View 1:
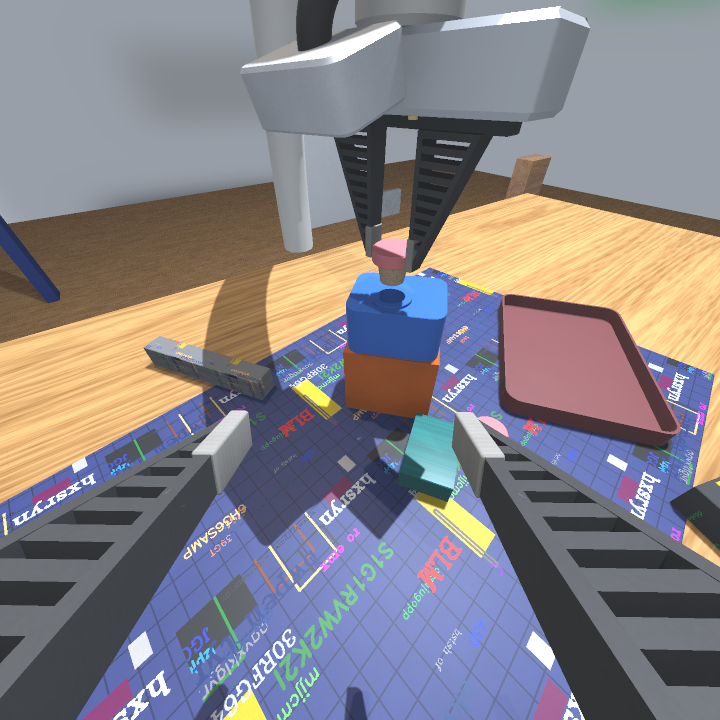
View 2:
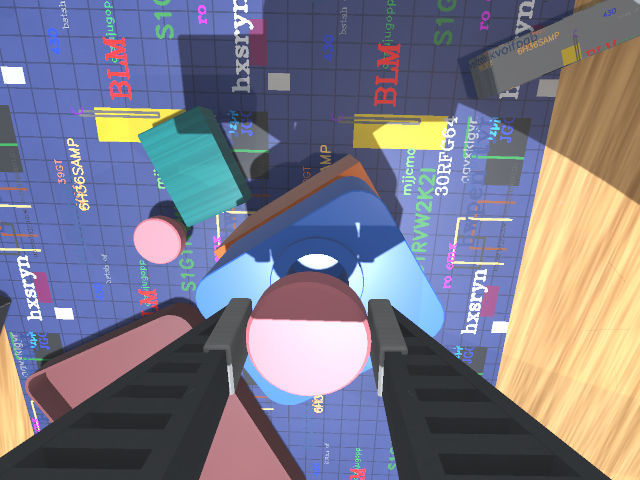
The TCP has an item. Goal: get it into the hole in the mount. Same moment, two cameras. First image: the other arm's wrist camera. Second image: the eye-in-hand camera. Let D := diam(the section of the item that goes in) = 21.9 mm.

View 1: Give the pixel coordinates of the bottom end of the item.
(392, 279)

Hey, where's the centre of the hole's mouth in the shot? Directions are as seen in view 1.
(391, 295)

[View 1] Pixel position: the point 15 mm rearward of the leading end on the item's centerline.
(392, 261)

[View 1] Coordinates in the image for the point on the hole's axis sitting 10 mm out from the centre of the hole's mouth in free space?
(391, 284)

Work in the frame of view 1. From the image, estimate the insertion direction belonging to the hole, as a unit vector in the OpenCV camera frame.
[0.01, 0.74, 0.68]

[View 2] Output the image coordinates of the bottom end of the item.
(314, 300)

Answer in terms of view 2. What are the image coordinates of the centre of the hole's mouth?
(316, 284)

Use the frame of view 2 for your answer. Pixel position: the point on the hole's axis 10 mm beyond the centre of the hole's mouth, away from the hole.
(316, 296)

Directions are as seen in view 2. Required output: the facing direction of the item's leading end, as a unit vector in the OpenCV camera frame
[0.05, -0.23, 0.97]

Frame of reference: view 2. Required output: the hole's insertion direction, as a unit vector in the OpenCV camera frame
[0.02, -0.29, 0.96]

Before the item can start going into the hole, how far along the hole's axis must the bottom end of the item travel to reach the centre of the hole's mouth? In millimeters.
14.5 mm

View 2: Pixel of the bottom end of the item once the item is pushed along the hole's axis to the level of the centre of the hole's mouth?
(315, 281)

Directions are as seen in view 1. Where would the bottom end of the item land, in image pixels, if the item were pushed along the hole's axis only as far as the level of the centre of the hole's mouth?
(390, 296)

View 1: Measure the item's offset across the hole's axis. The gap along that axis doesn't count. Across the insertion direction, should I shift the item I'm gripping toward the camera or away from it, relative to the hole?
I should shift it away from the camera.

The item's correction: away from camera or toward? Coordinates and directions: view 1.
Away from the camera.

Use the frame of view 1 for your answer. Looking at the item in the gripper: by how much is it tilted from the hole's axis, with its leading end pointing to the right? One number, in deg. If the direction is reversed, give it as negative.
1

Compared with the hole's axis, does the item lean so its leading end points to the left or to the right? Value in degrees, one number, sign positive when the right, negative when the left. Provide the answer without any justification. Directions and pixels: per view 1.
1

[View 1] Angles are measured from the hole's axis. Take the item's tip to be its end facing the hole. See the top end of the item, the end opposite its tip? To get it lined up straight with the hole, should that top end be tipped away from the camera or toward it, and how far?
Away from the camera, 4 degrees.

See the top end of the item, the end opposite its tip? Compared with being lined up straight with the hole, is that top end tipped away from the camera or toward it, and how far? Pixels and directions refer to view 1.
Toward the camera, 4 degrees.

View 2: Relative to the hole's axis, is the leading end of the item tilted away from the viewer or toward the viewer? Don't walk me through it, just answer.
away
